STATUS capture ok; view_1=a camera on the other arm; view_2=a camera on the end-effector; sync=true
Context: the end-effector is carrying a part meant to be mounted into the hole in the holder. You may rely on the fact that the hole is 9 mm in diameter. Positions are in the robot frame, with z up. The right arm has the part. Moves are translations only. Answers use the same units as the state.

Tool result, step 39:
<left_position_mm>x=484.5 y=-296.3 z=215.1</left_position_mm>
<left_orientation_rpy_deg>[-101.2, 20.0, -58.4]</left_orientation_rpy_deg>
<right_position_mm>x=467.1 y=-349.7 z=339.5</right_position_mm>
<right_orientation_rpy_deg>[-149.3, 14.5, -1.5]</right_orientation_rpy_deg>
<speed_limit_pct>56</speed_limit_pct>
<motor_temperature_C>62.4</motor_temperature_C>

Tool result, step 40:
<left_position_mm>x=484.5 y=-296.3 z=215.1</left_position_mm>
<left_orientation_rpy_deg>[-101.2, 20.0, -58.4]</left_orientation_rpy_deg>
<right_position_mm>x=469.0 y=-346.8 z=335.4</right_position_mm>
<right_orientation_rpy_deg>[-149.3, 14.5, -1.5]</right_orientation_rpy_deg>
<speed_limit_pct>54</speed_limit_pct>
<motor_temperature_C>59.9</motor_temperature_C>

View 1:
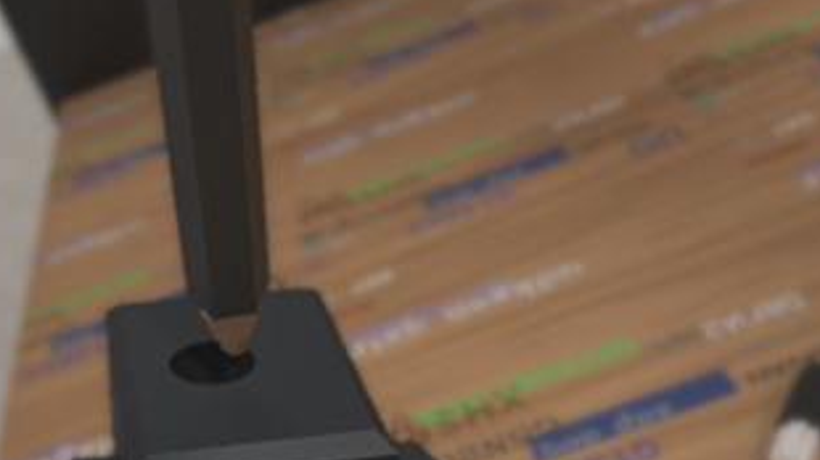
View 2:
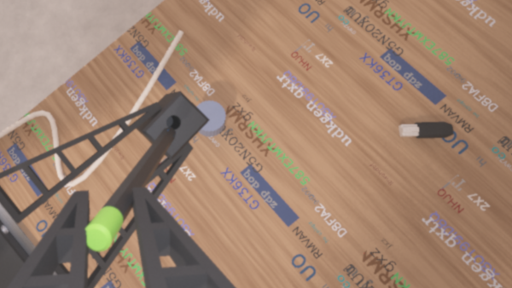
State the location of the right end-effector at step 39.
x=467.1 y=-349.7 z=339.5
